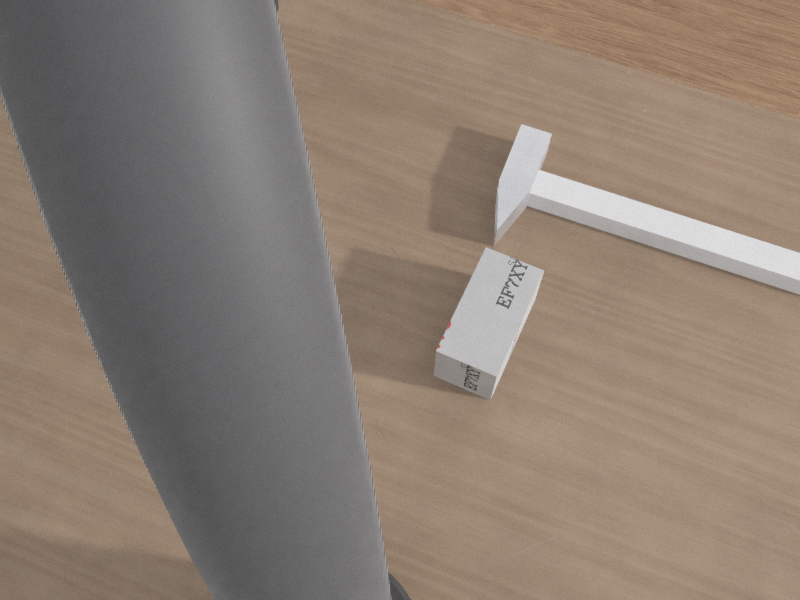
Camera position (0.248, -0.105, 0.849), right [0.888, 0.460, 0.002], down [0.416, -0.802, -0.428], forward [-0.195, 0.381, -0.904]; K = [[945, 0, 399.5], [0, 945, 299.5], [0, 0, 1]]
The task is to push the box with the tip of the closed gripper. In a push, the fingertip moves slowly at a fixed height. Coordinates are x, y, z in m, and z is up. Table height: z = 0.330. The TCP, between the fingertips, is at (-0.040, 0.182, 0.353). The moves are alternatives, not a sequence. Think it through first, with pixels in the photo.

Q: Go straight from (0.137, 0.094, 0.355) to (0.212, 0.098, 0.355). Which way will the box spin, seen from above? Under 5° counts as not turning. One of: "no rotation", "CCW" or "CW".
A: Center of mass: (488, 323)
Path: (385, 308) to (505, 359)
Looking along the push, its line passes 0.019 m right of the center of mass.
Pushing on the right turns it counterclockwise.
Answer: CCW

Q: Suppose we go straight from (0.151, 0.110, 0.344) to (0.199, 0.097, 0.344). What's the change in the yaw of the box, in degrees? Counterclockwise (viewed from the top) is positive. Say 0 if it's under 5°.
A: Center of mass: (488, 323)
Path: (419, 304) to (483, 357)
Looking along the push, its line passes 0.016 m right of the center of mass.
Pushing on the right turns it counterclockwise.
Answer: 43

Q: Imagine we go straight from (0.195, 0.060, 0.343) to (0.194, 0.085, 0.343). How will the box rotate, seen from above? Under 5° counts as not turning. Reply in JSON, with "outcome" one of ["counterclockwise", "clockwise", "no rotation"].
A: Center of mass: (488, 323)
Path: (448, 410) to (466, 372)
The line of the push goes through the center of mass.
That leaves almost no lever to turn it.
Answer: {"outcome": "no rotation"}
